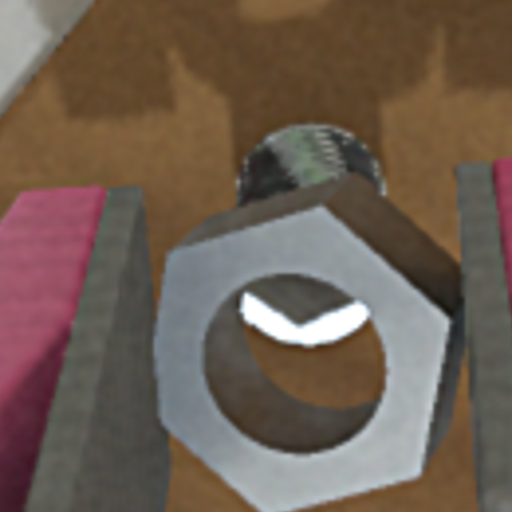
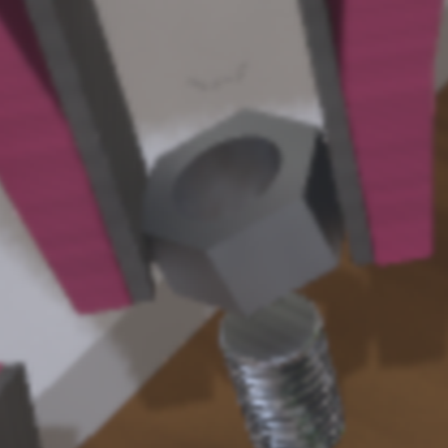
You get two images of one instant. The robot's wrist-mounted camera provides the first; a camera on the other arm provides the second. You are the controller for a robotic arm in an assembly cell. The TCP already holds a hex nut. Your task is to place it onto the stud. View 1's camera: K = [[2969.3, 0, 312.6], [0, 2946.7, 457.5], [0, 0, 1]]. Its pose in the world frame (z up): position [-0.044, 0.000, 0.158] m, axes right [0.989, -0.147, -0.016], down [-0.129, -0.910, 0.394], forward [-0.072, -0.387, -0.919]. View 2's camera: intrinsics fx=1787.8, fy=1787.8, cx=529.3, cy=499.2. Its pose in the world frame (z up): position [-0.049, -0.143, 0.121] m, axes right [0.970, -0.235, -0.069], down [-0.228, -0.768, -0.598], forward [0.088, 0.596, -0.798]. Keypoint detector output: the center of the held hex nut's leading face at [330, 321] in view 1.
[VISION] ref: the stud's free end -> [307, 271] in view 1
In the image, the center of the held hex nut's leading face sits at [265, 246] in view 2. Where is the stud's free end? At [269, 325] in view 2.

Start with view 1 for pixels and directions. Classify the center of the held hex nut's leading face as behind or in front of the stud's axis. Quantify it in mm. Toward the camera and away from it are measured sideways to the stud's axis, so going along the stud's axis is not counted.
in front, 0.4 mm
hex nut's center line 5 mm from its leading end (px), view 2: [236, 195]
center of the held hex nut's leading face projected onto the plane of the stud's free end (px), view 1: [332, 265]
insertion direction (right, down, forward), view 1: [0.02, -0.39, 0.92]
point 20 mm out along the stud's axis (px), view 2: [214, 122]
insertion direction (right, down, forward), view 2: [0.07, 0.60, 0.80]
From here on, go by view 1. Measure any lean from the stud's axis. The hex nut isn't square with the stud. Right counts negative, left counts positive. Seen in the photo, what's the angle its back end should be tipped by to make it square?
-13°
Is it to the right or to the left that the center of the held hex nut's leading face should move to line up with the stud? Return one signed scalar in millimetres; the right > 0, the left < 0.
-1.2
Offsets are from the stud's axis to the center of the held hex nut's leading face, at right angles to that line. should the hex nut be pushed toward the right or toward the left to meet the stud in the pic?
toward the left
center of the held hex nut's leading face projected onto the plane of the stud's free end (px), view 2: [285, 320]
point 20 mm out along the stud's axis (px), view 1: [299, 429]
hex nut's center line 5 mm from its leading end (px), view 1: [304, 353]
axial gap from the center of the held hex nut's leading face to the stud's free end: 7.8 mm
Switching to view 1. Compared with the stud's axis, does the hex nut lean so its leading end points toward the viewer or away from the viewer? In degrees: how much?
away, 3°
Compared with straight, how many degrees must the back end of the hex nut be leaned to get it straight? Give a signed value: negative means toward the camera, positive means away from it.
+3°
